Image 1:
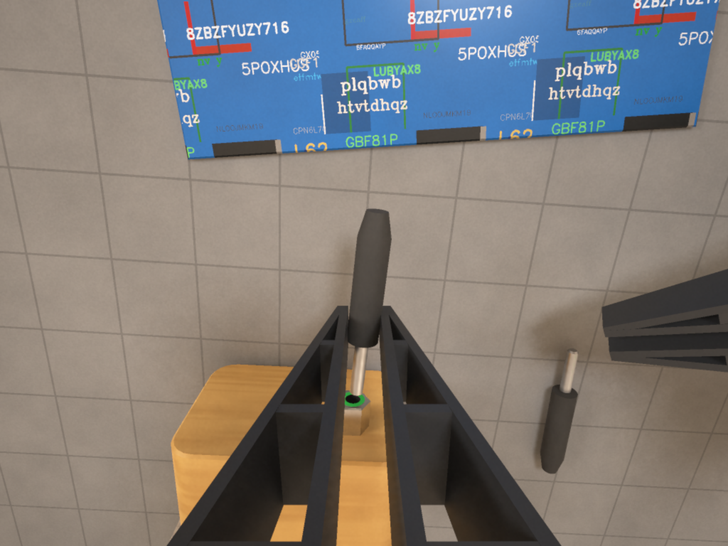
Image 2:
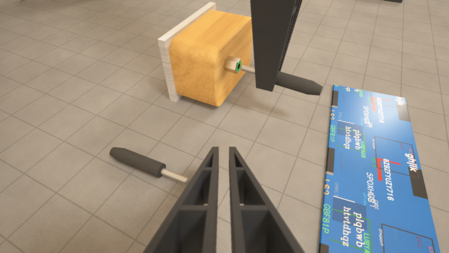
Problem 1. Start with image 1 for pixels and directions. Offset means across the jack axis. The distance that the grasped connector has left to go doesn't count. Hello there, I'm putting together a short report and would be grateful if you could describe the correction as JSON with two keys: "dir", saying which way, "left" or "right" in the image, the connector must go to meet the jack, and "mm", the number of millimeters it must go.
{"dir": "left", "mm": 0.9}
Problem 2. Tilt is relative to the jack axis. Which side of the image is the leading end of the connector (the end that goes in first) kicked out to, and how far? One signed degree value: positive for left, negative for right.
3°
